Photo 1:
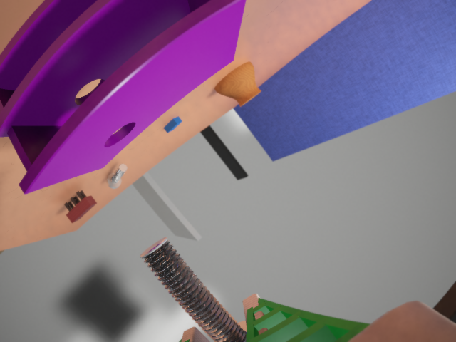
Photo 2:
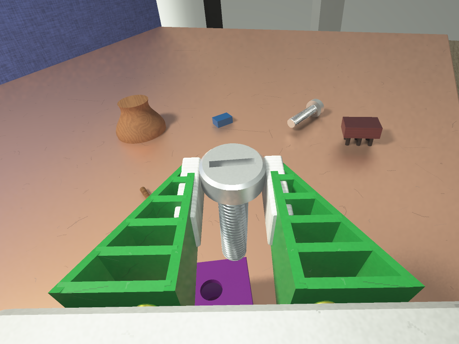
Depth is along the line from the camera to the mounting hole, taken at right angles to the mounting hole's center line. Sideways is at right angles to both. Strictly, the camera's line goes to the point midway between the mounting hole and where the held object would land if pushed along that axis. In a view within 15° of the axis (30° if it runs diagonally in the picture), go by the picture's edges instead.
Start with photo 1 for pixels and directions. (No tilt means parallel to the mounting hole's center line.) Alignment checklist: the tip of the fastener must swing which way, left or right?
left

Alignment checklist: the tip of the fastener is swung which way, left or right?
right

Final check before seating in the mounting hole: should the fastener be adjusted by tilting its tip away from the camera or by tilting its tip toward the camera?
It should be adjusted by tilting its tip 6° toward the camera.

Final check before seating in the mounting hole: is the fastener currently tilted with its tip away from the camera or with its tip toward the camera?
It is tilted with its tip 6° away from the camera.

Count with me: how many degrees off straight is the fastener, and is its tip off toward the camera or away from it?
6 degrees, away from the camera.

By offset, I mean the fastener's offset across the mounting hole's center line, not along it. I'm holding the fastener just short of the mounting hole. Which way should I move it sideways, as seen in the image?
Right.
